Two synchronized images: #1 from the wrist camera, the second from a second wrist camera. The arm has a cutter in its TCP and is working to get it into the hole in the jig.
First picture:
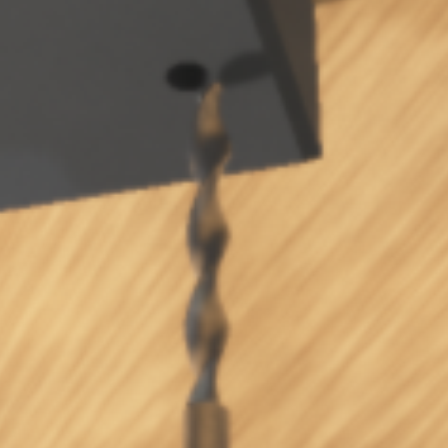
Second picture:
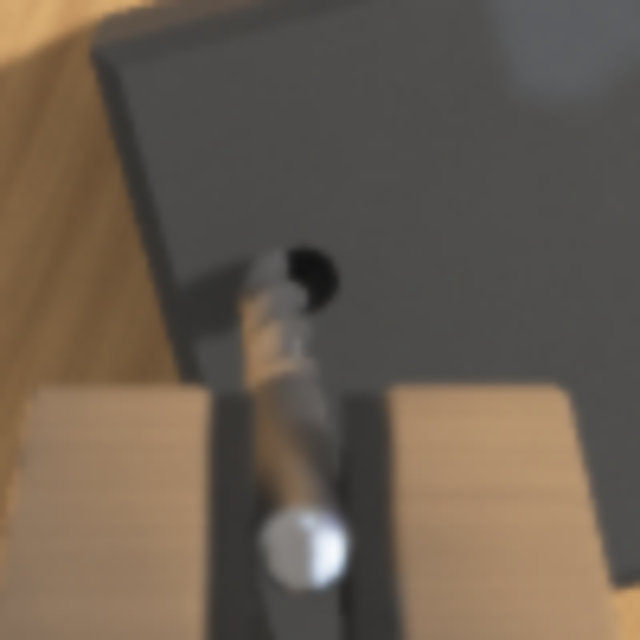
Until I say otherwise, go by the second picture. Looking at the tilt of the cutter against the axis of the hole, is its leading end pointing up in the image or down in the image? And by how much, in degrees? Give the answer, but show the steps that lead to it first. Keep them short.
Leading end at x=271, y=281
50 mm back along its center line: x=292, y=461
If it were straight, that would be at x=275, y=450
The difference has a component of 11.4 px down in the image
At about 18.29 px/mm, that's 11.4 / 18.29 = 0.6 mm
Its back end leans asin(0.6 / 50) = 1° that way, so its leading end points up in the image
Final answer: Up, 1 deg
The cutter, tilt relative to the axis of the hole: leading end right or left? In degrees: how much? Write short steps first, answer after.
Leading end at x=271, y=281
50 mm back along its center line: x=292, y=461
If it were straight, that would be at x=275, y=450
The difference has a component of 17.3 px right
At about 18.67 px/mm, that's 17.3 / 18.67 = 0.9 mm
Its back end leans asin(0.9 / 50) = 1° that way, so its leading end points left
Final answer: Left, 1 deg
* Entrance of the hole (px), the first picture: x=188, y=77
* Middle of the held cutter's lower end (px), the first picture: x=210, y=96
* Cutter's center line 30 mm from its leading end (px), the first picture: x=207, y=341
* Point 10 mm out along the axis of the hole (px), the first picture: x=188, y=154
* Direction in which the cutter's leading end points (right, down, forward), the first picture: [0.02, -0.83, 0.55]
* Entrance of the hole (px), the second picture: x=304, y=280
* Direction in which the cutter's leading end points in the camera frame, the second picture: [-0.02, -0.13, 0.99]
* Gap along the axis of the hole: 2.2 mm
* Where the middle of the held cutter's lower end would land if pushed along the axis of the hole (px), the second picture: x=271, y=275
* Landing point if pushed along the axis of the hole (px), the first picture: x=210, y=79
